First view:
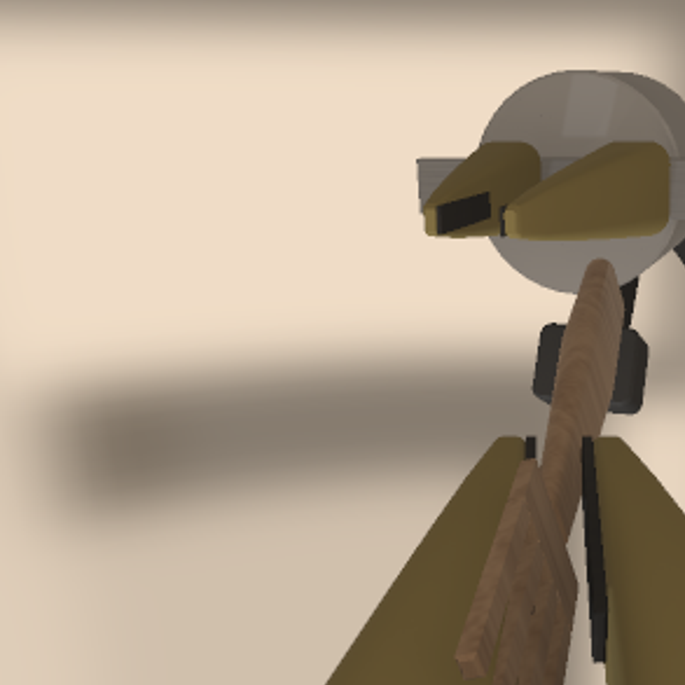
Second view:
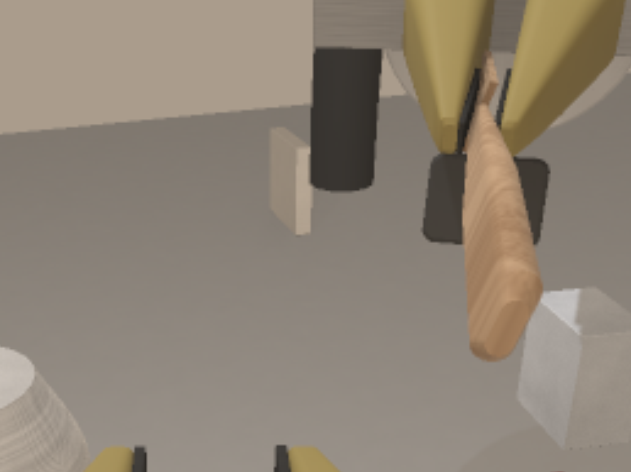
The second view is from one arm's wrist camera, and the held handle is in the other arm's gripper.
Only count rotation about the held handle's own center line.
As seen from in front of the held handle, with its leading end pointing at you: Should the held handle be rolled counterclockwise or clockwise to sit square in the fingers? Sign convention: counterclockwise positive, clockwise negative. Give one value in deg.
17
